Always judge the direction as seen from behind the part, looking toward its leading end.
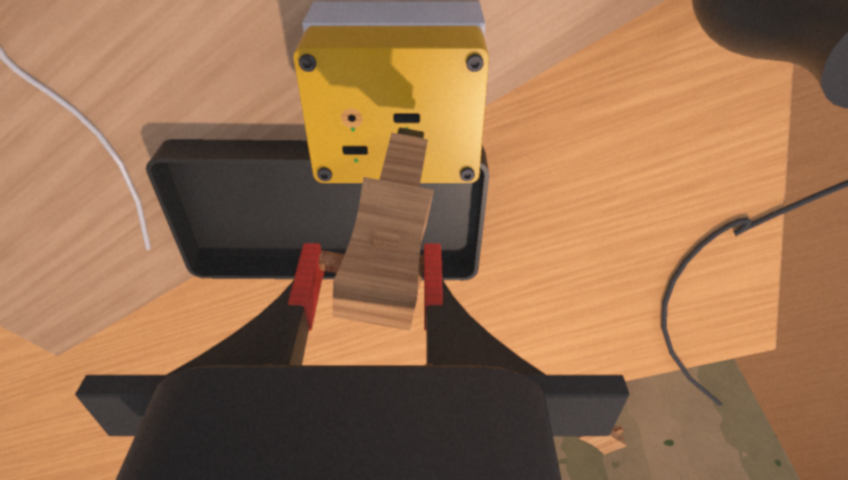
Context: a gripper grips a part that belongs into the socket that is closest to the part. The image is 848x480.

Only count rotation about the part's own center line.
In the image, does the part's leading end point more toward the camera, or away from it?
away
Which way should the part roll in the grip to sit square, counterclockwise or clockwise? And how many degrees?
8 deg counterclockwise
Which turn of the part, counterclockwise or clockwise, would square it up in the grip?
counterclockwise
